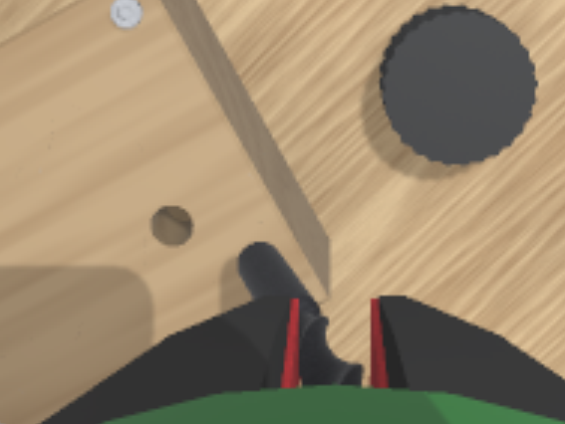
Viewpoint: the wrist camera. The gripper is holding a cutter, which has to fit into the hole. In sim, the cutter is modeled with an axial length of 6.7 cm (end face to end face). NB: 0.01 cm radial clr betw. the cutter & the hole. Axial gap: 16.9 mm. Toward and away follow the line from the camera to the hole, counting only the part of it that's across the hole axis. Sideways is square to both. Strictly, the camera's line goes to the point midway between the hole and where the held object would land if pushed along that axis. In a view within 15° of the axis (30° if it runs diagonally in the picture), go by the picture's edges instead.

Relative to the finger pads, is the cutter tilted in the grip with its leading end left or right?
Left
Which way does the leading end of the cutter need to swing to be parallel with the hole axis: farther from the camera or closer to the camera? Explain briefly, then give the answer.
Leading end at [258, 262]
50 mm back along its center line: [330, 374]
If it were straight, that would be at [229, 395]
The difference has a component of 49.9 px closer to the camera
At about 8.31 px/mm, that's 49.9 / 8.31 = 6.0 mm
Its back end leans asin(6.0 / 50) = 7° that way, so its leading end points farther from the camera
Answer: Closer
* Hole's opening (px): [172, 226]
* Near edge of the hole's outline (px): [179, 206]
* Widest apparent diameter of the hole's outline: 43 px
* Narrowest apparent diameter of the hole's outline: 41 px
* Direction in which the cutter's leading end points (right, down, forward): [-0.22, -0.23, 0.95]
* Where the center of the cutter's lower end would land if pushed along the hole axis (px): [265, 233]
